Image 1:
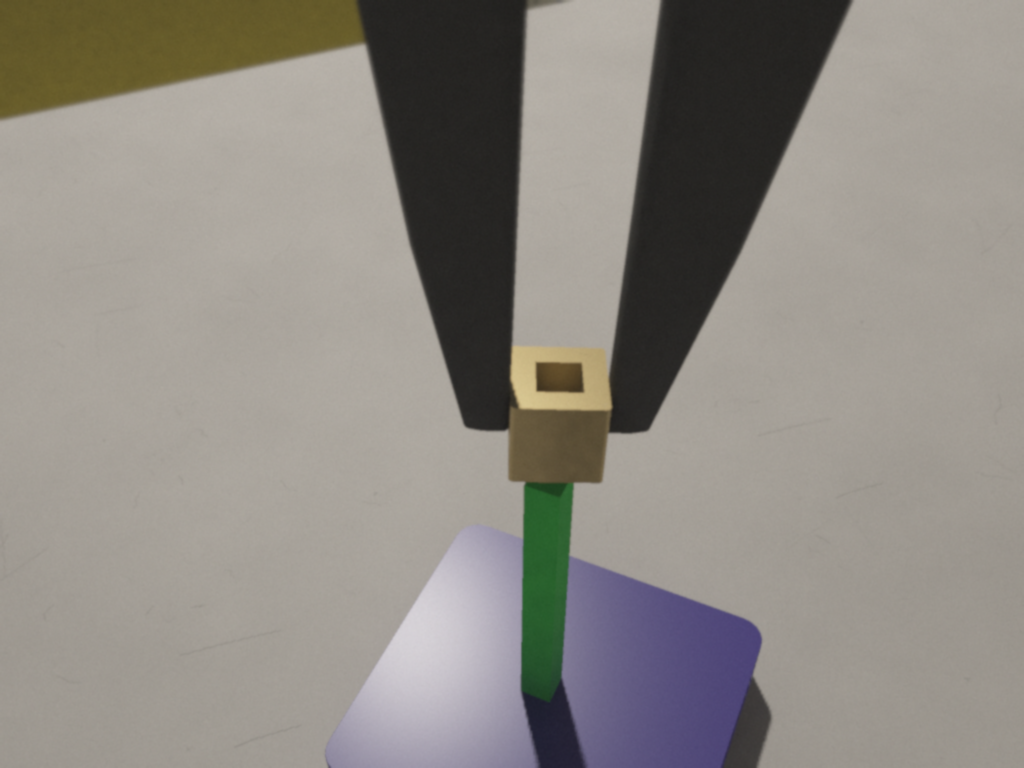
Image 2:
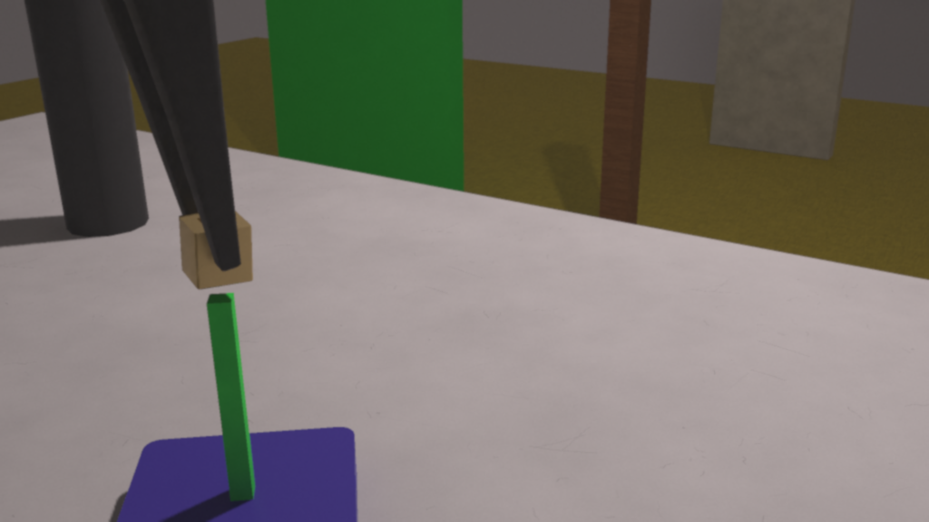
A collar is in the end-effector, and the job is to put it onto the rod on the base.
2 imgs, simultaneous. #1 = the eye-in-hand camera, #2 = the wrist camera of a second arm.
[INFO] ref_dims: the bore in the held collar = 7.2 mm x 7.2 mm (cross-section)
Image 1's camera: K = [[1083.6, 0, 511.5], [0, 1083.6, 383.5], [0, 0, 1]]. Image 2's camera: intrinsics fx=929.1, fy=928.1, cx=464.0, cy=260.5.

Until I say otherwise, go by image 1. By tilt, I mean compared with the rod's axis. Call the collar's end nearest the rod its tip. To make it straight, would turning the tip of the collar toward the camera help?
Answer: No
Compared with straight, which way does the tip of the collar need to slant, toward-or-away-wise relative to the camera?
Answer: Away from the camera
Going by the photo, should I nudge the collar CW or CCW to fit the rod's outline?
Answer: Nudge it 24° CW.
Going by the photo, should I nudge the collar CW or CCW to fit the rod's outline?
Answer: Nudge it 24° CW.
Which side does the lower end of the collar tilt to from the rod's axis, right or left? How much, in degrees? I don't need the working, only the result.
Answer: Left, 1°
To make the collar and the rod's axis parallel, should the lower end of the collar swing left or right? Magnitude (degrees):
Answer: Right, 1°
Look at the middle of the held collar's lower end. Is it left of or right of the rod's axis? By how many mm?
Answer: Right, 1 mm
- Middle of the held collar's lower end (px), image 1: (554, 451)
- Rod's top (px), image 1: (549, 478)
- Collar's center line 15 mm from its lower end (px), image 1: (559, 378)
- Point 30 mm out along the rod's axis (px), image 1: (555, 339)
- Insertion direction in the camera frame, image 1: [0.00, 0.73, 0.69]
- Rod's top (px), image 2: (220, 298)
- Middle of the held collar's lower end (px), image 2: (217, 275)
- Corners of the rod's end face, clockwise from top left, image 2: (209, 293), (233, 292), (231, 302), (206, 303)
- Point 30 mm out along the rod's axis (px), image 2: (207, 190)
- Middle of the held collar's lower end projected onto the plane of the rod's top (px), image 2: (219, 299)
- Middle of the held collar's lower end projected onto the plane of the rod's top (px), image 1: (552, 479)
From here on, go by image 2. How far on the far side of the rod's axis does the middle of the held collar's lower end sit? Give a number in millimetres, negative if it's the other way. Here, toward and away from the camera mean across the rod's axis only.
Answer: -1
